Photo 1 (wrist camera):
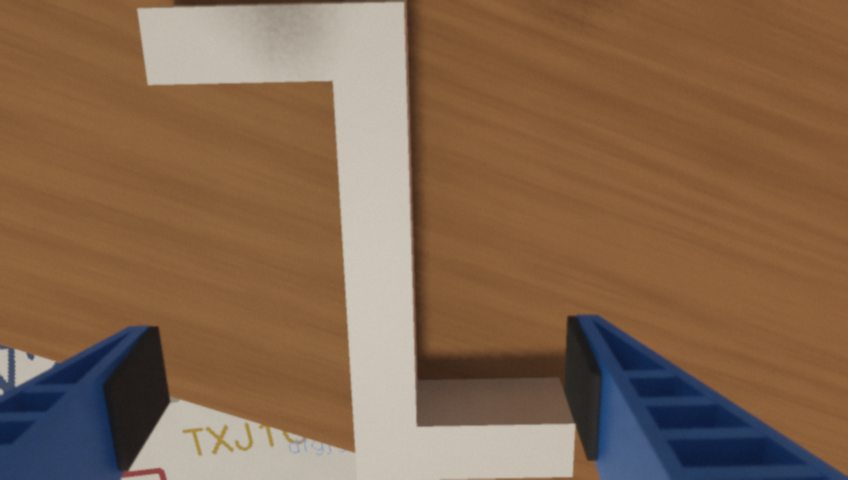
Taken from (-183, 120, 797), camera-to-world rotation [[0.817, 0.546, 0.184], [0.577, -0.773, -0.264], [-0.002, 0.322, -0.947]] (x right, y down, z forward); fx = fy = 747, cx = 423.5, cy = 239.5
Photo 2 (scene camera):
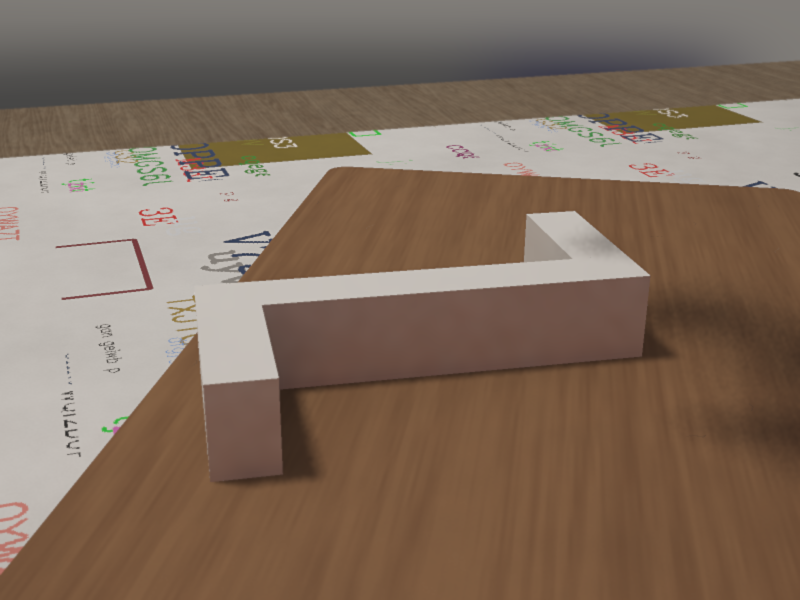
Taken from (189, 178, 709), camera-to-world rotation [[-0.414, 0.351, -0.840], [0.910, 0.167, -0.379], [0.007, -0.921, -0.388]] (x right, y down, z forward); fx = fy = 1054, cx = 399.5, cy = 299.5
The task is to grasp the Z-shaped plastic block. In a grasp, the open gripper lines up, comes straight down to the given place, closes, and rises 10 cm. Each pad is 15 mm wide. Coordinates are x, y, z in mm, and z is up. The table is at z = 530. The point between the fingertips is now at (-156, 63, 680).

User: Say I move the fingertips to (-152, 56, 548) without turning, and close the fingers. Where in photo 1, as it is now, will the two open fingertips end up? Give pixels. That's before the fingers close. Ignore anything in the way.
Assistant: (290, 203) and (493, 198)

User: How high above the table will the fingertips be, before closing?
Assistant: 18 mm

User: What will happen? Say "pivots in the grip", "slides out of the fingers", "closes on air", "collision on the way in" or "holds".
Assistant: holds

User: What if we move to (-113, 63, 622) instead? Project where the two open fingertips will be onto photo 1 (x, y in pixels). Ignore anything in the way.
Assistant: (384, 342) and (655, 336)

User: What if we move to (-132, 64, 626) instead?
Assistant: (325, 309) and (606, 302)

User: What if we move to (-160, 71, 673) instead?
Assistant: (178, 302) and (569, 292)

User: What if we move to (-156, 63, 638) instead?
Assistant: (225, 276) and (532, 269)

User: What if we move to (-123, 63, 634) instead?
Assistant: (348, 343) and (638, 336)
